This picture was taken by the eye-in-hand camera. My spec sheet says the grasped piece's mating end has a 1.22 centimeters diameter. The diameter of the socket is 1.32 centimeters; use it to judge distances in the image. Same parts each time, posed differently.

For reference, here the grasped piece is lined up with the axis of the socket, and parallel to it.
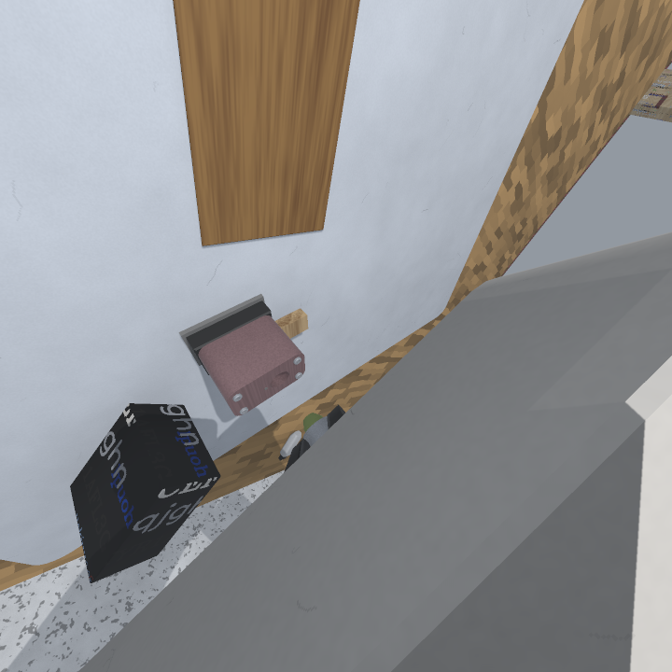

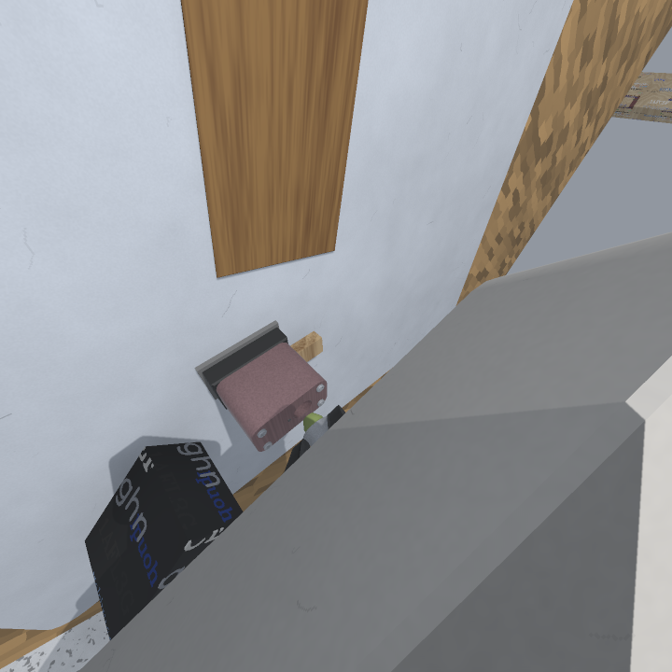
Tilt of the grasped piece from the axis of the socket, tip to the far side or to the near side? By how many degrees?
3° to the near side
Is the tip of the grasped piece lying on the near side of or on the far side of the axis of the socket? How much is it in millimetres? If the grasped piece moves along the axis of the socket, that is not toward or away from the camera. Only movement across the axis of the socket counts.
1.4 mm to the near side
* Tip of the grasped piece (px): (308, 417)
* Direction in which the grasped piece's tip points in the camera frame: [-0.63, -0.64, 0.44]

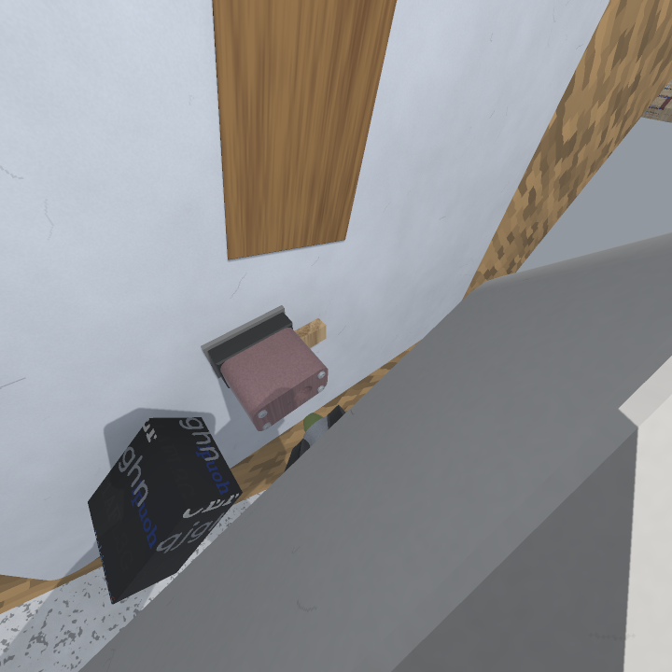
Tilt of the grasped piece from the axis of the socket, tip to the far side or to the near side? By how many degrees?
0°
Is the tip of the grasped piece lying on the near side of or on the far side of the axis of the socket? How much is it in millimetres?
2.2 mm to the near side
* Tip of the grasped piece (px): (308, 417)
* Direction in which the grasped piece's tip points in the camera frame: [-0.63, -0.64, 0.44]

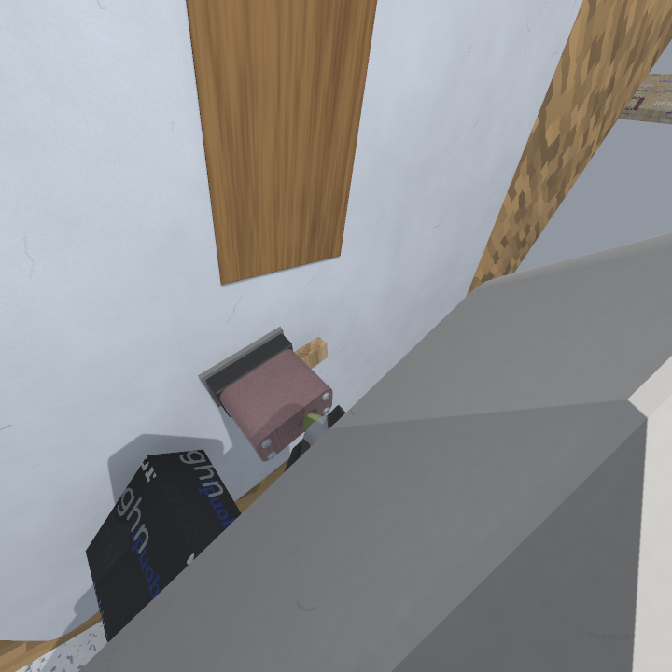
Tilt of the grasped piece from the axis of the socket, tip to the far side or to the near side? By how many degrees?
0°
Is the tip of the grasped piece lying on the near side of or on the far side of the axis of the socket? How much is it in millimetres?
0.4 mm to the near side
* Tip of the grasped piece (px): (307, 418)
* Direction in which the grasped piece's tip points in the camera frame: [-0.67, -0.57, 0.47]

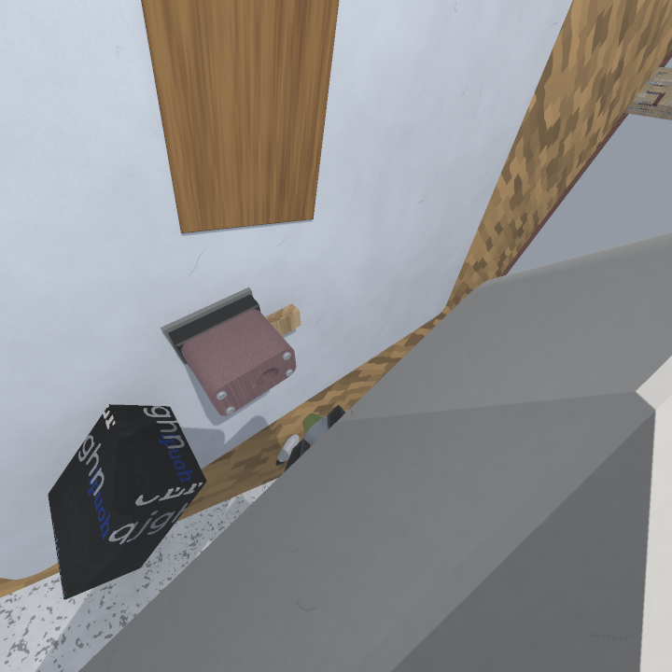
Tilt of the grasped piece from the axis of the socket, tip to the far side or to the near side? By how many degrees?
3° to the near side
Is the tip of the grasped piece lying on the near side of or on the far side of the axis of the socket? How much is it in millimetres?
11.6 mm to the far side
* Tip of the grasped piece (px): (307, 417)
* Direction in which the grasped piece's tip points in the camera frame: [-0.68, -0.62, 0.39]

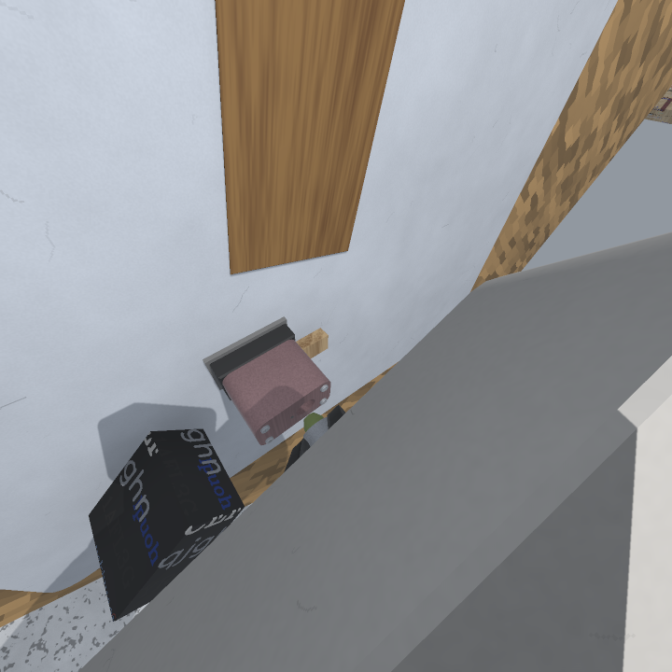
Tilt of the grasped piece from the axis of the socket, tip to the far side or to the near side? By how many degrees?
2° to the near side
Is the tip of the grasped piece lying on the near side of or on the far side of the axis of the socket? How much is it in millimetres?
5.0 mm to the near side
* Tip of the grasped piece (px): (309, 416)
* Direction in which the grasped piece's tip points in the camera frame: [-0.60, -0.68, 0.41]

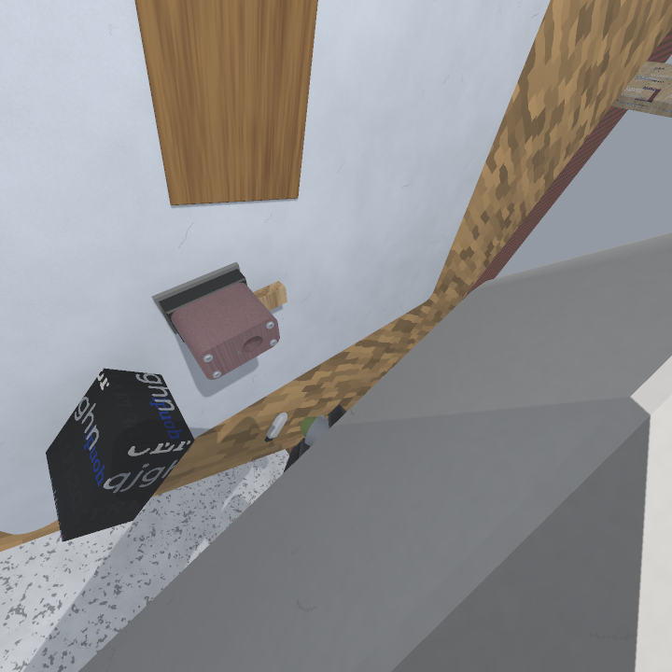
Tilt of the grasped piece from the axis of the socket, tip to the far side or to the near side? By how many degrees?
4° to the far side
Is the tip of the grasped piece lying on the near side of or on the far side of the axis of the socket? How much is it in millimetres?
10.7 mm to the far side
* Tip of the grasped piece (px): (303, 422)
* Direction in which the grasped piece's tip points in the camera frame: [-0.84, -0.39, 0.38]

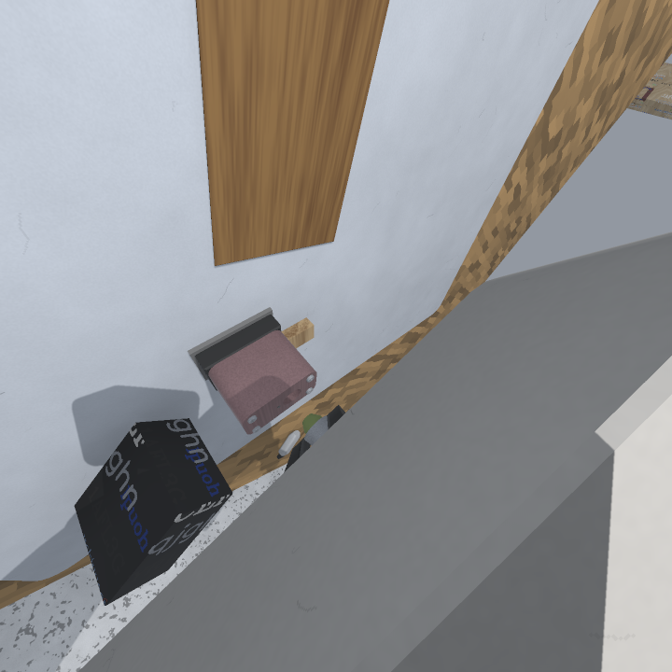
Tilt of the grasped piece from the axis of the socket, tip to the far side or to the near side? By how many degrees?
3° to the far side
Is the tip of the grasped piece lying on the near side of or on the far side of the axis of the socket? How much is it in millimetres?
5.6 mm to the near side
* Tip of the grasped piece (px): (307, 418)
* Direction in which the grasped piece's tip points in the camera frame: [-0.71, -0.59, 0.39]
